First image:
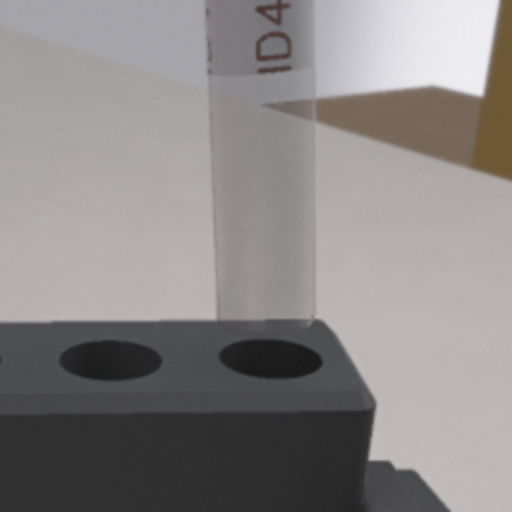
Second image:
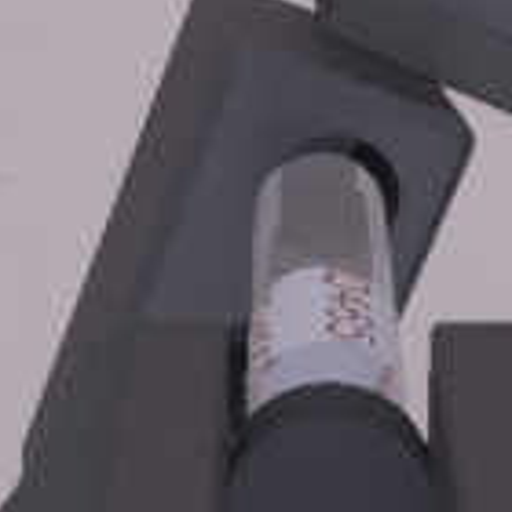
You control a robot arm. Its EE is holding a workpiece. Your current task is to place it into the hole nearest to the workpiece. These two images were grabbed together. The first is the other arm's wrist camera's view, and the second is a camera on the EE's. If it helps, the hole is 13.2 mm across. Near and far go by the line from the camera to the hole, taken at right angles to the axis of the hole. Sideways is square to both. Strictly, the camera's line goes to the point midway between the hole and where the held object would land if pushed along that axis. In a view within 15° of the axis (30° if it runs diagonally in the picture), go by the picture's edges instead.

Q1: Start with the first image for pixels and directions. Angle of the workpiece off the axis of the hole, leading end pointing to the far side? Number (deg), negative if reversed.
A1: -4
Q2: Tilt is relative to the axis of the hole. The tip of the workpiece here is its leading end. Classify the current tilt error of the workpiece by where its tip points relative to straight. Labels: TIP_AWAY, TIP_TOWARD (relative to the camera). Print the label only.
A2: TIP_TOWARD
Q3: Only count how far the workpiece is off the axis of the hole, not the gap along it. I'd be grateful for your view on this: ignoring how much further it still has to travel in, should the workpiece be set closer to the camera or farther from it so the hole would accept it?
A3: closer
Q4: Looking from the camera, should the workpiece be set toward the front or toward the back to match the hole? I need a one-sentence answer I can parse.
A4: It should be set toward the front.
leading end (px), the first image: (266, 323)
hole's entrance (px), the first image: (270, 358)
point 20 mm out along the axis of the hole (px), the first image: (284, 202)
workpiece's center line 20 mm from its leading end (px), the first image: (263, 162)
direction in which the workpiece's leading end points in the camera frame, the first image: [0.08, 0.91, 0.41]
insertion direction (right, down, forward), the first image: [0.00, 0.87, 0.49]
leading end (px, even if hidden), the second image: (319, 210)
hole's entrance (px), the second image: (334, 199)
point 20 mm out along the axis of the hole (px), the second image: (363, 264)
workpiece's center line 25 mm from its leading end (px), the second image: (323, 309)
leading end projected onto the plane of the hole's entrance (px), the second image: (314, 198)
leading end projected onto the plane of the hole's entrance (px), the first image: (263, 352)
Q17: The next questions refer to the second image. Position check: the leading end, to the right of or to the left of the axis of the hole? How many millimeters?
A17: 1.7 mm left
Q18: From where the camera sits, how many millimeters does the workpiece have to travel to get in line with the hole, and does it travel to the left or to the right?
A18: 1.7 mm, to the right
